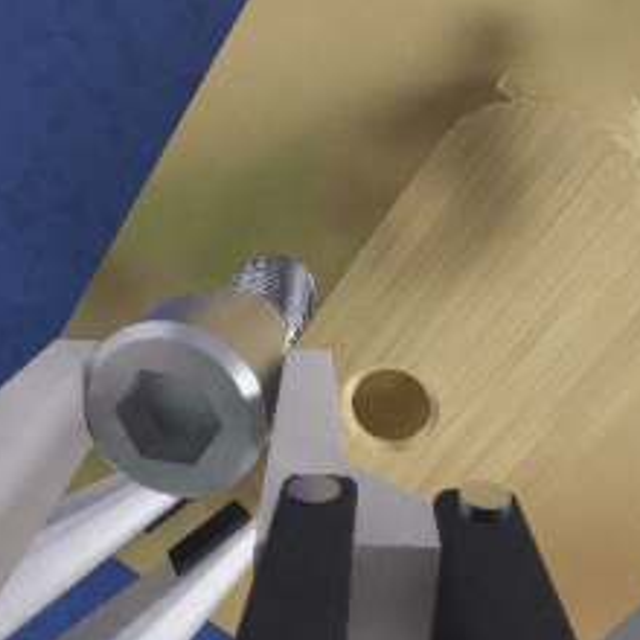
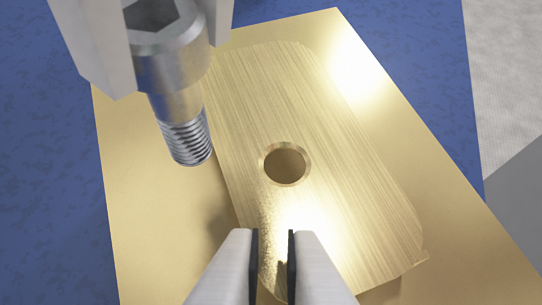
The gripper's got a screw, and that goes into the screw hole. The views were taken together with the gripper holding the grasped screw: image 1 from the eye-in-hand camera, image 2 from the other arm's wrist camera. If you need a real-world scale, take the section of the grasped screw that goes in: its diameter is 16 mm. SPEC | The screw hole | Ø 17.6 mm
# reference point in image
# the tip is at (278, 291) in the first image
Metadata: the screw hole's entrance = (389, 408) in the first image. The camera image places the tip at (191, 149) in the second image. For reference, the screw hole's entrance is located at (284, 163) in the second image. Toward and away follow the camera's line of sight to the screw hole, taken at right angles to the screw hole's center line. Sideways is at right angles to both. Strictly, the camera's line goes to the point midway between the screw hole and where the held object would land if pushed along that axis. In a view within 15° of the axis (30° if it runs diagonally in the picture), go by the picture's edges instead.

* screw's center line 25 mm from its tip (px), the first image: (241, 333)
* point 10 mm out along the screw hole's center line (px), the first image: (384, 429)
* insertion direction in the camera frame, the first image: [0.17, -0.32, 0.93]
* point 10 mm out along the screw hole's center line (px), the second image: (286, 150)
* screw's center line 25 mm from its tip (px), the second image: (178, 106)
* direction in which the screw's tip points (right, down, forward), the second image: [-0.03, 0.54, 0.84]
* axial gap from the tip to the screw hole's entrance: 10.7 mm
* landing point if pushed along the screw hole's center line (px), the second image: (196, 164)
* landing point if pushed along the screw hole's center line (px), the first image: (291, 277)
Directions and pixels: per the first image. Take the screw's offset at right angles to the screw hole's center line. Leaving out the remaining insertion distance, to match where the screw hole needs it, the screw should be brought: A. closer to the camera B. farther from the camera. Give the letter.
B
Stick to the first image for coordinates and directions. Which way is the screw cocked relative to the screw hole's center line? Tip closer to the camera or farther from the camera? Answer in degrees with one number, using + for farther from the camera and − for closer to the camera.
1
